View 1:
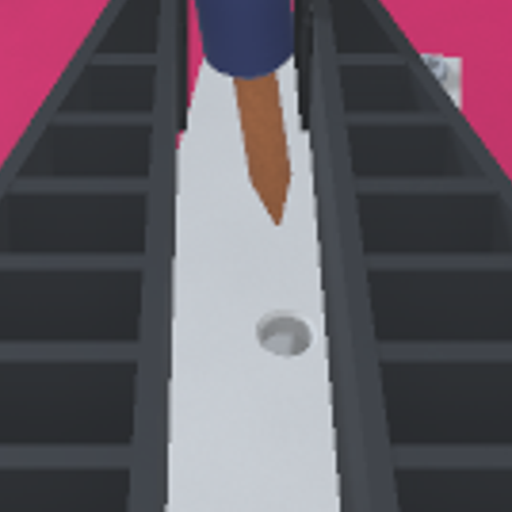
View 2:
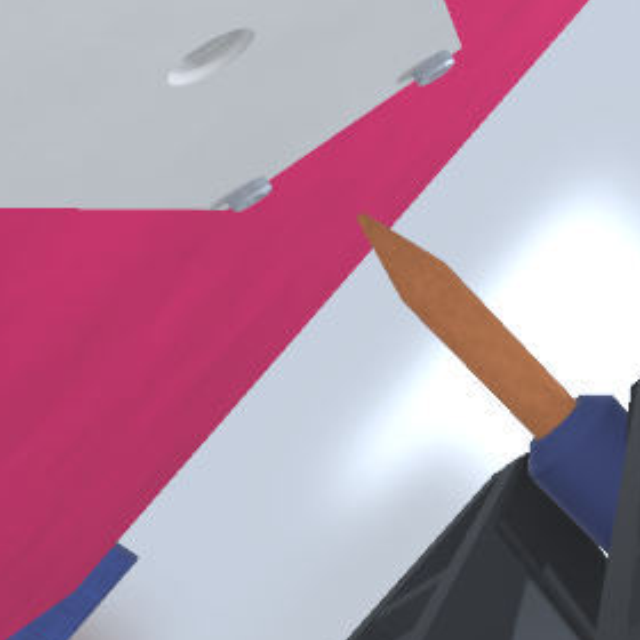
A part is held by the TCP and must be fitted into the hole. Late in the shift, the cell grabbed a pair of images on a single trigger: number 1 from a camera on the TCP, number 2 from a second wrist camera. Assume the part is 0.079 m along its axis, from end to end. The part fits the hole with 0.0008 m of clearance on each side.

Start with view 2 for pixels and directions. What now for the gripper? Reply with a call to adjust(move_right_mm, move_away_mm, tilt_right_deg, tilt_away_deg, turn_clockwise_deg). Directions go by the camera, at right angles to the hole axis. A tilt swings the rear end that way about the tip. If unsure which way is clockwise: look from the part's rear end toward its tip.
adjust(-2.1, -1.7, -7, 3, 0)
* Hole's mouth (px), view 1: (286, 332)
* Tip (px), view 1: (277, 223)
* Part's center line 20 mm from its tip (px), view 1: (259, 103)
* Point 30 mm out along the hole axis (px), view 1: (292, 159)
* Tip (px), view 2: (359, 215)
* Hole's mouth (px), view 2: (211, 57)
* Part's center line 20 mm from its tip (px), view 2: (509, 370)
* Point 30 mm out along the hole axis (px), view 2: (425, 339)
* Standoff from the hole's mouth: 17 mm
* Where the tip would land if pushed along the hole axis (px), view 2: (235, 49)
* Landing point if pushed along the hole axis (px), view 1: (275, 319)
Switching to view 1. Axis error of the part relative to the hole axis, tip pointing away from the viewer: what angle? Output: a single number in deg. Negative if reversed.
1
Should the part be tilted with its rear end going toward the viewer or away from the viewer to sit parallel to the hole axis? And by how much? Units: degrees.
1° away
